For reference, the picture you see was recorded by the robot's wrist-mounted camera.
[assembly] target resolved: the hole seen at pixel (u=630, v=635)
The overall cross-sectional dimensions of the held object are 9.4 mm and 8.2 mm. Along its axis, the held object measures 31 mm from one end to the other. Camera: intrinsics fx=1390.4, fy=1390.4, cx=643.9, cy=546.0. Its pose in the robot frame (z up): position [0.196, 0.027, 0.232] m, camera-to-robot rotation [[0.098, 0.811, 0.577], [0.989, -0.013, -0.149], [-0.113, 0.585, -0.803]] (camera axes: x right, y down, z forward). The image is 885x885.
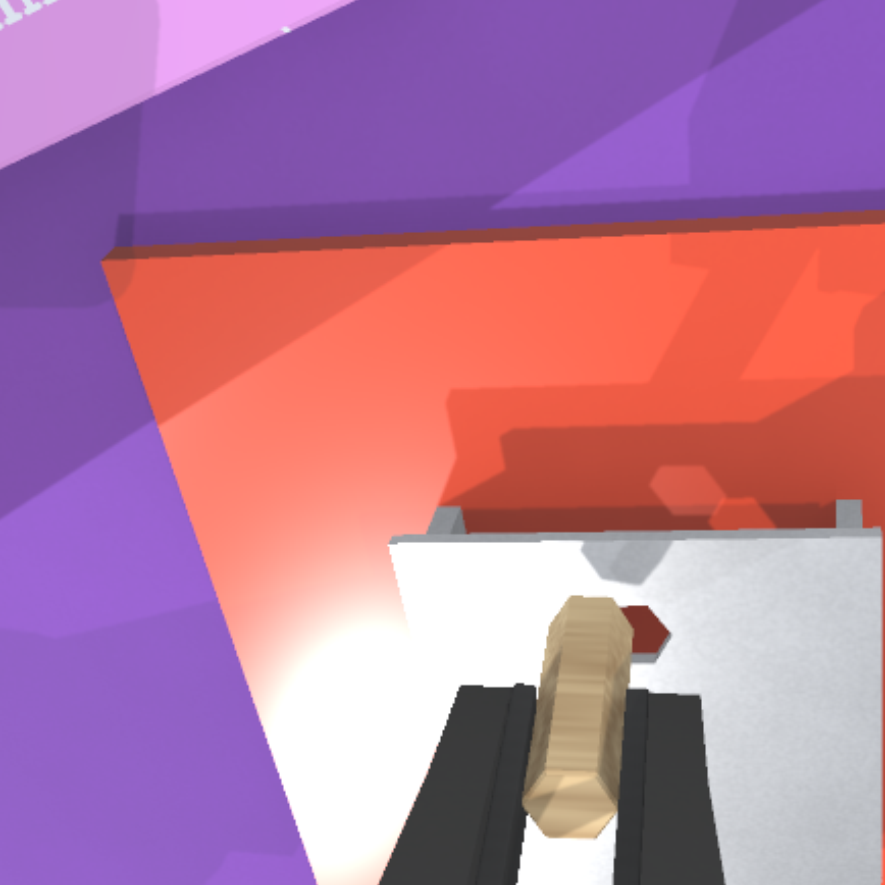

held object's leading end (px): (591, 625)
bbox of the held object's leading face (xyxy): [551, 594, 630, 656]
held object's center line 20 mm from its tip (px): (578, 736)
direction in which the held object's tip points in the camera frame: [0.03, -0.50, 0.87]
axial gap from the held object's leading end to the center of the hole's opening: 5 mm
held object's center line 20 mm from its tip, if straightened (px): (562, 752)
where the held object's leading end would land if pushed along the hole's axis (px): (597, 596)
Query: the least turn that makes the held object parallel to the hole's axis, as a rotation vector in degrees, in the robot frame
[5, 6, 0]
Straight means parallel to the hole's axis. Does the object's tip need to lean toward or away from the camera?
It needs to lean toward the camera.
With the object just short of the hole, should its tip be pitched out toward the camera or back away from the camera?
Out toward the camera
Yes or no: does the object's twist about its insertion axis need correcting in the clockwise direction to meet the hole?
No
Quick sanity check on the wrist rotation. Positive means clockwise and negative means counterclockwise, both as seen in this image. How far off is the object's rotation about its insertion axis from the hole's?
7°
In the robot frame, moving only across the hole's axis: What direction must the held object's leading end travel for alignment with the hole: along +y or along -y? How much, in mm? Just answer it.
3 mm +y
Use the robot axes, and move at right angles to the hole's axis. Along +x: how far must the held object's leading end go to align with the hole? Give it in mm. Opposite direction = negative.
6
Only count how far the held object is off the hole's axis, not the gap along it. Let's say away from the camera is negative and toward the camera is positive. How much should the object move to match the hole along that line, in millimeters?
-5 mm
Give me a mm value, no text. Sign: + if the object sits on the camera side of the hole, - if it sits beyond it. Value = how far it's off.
5
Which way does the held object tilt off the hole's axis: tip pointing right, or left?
left
